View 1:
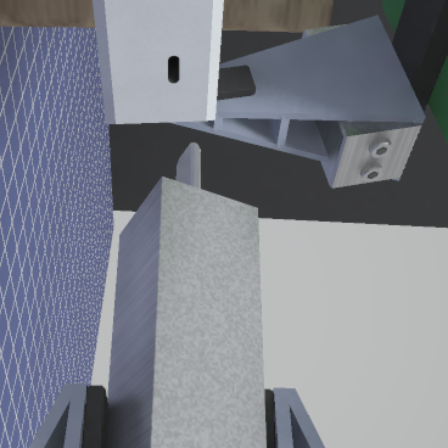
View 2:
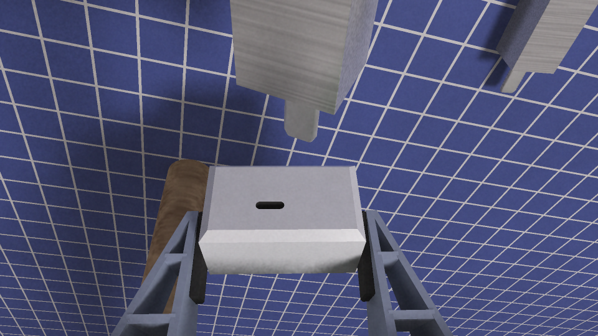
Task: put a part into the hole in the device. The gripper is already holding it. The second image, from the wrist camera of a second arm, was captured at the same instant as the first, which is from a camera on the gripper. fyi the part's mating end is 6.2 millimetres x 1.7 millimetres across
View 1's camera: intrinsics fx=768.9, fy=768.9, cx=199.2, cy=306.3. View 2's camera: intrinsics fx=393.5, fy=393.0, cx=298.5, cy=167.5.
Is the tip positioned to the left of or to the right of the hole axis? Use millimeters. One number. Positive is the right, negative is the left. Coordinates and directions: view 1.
1
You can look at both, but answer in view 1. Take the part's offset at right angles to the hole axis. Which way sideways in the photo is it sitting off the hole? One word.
right
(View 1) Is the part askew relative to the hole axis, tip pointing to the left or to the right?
Right
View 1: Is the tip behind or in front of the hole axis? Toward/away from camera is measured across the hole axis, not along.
In front
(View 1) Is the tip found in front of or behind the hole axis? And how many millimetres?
In front, 6 mm
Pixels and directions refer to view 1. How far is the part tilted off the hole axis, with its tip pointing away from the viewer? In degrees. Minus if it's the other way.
2
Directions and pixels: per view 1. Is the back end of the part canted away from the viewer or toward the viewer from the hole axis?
Toward
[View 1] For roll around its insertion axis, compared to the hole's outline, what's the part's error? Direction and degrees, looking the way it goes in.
Clockwise 25°
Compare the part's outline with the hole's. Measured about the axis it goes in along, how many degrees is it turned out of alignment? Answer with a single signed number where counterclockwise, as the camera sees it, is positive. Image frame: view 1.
-25 degrees
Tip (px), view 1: x=188, y=152
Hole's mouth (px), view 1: x=173, y=69
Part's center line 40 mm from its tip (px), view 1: x=183, y=389
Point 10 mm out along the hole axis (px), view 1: x=177, y=112
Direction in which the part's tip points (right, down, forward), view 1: [0.01, -0.87, 0.50]
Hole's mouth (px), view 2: x=270, y=205
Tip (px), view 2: x=299, y=136
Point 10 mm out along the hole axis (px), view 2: x=268, y=179
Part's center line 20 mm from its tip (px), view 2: x=307, y=32
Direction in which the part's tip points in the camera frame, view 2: [-0.05, 0.68, 0.73]
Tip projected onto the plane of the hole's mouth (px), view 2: x=296, y=208
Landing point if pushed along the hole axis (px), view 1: x=179, y=43
